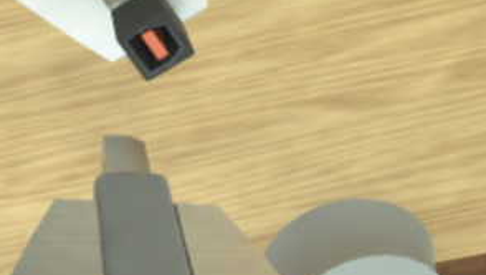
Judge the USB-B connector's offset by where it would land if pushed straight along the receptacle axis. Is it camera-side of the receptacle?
No.
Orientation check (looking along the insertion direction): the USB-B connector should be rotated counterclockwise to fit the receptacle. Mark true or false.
True
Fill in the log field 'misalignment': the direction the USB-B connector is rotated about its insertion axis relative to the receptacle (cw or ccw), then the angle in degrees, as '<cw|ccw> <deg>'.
cw 36
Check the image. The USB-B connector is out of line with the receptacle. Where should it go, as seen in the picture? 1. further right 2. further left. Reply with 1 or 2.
1
